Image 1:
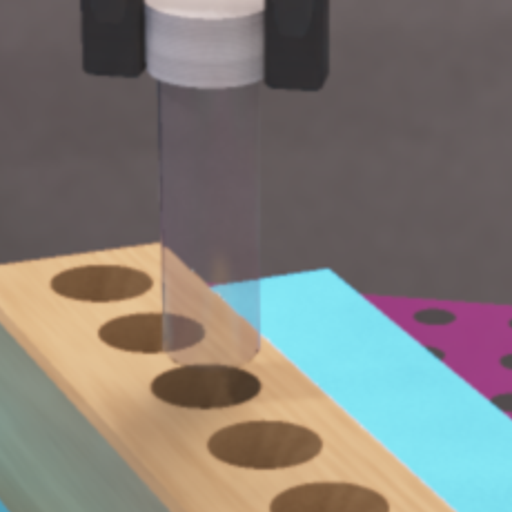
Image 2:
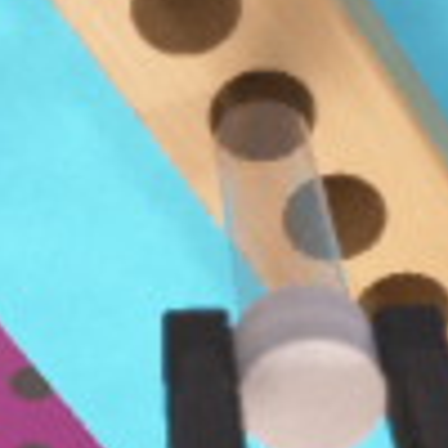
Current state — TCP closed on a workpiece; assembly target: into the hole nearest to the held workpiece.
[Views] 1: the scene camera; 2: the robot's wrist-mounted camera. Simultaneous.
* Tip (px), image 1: (211, 353)
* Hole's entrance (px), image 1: (206, 386)
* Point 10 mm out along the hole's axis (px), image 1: (205, 317)
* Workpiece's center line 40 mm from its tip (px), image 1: (208, 65)
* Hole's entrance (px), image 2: (262, 116)
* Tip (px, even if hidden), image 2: (260, 138)
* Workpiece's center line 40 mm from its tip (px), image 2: (300, 344)
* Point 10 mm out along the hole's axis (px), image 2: (271, 158)
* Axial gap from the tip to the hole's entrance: 5 mm
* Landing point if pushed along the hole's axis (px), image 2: (257, 118)
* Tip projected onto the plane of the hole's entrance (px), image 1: (212, 385)
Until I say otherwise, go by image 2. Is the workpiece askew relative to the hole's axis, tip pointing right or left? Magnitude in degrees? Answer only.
0°
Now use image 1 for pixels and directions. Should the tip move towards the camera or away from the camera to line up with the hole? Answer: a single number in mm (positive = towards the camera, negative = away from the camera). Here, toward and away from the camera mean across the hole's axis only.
0
